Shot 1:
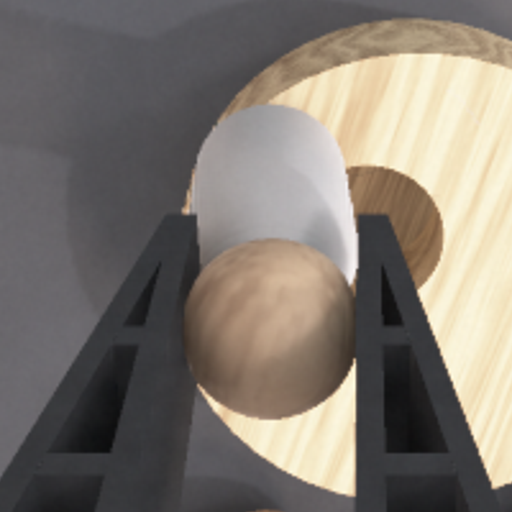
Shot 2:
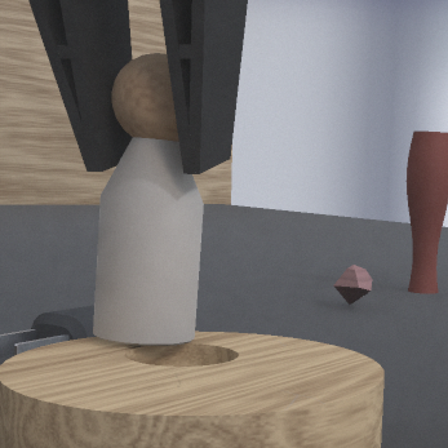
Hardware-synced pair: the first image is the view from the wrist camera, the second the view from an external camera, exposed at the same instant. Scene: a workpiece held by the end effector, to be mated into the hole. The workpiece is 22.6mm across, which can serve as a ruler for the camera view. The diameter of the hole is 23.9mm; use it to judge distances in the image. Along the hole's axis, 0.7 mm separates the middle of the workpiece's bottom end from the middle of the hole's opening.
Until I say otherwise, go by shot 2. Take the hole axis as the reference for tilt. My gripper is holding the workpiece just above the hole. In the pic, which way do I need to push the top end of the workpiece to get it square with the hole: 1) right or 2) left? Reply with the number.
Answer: 2

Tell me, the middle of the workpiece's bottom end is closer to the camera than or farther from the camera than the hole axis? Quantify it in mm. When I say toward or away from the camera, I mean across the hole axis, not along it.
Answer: 16.1 mm farther

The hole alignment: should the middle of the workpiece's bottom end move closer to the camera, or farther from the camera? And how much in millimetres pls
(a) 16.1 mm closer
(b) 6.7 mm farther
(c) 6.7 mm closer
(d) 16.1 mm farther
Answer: a

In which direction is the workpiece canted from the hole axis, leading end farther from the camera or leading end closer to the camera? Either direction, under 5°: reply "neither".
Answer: neither
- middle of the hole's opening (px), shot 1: (366, 238)
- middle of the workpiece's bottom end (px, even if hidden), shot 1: (270, 175)
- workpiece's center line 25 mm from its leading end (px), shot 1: (270, 235)
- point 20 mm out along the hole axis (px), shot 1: (371, 294)
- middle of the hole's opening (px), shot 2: (182, 354)
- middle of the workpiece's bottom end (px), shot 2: (144, 336)
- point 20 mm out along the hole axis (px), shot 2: (184, 262)
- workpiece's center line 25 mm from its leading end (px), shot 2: (151, 228)
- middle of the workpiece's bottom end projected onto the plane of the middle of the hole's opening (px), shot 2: (144, 339)
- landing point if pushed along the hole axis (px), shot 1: (270, 173)

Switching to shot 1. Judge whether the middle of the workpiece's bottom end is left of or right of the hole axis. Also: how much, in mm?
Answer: 14.8 mm left

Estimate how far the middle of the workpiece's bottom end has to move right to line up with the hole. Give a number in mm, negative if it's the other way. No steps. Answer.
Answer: 14.8
